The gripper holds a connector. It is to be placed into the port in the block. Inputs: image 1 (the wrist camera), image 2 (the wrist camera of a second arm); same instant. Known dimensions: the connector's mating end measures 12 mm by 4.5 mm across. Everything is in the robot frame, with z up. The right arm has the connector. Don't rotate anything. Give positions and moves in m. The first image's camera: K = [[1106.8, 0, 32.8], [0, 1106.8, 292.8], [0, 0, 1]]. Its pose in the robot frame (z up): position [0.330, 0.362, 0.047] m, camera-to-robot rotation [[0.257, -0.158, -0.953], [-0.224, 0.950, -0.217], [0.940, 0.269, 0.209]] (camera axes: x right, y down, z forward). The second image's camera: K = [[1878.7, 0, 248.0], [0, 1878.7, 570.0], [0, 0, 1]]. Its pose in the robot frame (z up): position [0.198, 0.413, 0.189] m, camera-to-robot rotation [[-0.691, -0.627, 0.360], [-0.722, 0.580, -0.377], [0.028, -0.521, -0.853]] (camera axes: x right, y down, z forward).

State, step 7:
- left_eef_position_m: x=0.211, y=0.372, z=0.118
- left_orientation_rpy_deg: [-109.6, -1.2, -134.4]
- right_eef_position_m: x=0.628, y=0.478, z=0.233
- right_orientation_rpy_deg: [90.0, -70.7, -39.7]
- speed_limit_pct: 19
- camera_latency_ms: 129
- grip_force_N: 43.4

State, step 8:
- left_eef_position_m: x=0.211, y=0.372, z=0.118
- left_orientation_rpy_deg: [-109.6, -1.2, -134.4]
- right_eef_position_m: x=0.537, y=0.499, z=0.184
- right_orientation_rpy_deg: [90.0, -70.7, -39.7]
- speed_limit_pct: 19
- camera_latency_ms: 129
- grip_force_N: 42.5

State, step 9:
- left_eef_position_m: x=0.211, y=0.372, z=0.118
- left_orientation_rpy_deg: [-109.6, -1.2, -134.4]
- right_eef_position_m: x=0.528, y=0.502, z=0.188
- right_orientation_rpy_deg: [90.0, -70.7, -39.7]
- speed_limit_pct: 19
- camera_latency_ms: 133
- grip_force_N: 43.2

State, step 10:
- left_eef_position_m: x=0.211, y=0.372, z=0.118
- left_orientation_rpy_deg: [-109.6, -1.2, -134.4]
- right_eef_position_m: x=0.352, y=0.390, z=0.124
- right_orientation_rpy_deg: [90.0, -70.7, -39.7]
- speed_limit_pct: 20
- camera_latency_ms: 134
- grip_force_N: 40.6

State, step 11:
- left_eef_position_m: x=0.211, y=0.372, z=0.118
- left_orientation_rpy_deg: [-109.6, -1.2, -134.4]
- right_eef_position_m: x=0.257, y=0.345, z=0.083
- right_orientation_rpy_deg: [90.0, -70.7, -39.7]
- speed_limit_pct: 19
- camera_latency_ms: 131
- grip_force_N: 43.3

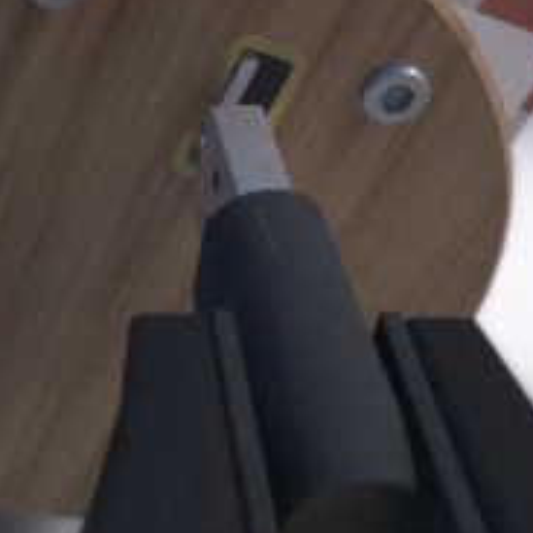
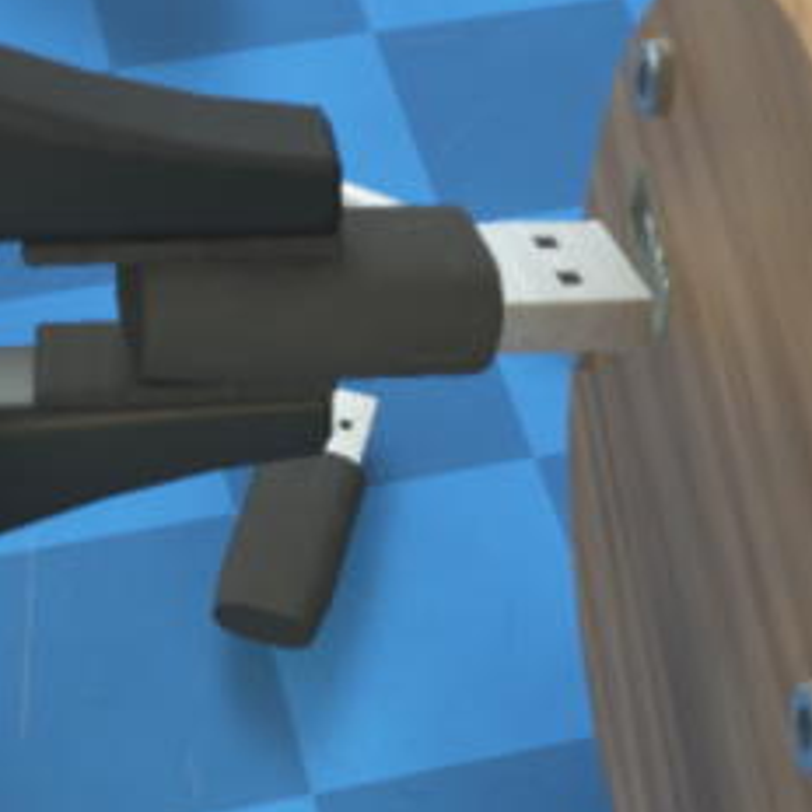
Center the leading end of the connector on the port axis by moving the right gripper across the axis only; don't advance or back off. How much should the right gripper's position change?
x=0.002, y=-0.002, z=0.000

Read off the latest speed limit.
19%

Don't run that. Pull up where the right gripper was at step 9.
x=0.528, y=0.502, z=0.188
